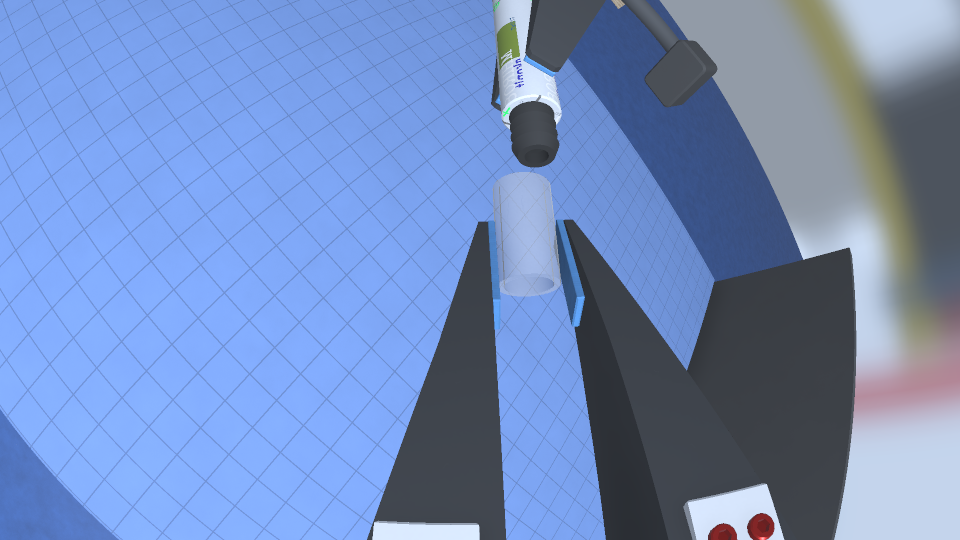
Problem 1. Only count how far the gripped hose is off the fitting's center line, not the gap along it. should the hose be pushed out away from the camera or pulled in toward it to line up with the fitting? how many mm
pulled in toward the camera, 18.8 mm

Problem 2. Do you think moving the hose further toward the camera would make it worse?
No

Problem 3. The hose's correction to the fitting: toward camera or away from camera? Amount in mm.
Toward camera, 18.8 mm.

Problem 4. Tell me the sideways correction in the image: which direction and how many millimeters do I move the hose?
Right, 6.5 mm

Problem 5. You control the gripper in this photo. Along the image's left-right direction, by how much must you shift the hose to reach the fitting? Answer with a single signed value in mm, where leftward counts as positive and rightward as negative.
-6.5 mm

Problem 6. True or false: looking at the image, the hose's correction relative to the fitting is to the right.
True
